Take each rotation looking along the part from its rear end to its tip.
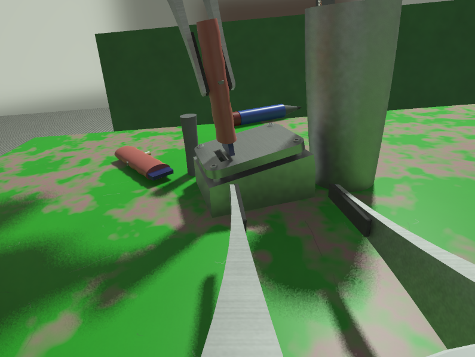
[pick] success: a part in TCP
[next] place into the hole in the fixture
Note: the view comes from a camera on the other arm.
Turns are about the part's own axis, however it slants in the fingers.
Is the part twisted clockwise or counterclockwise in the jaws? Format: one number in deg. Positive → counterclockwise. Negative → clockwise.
-1
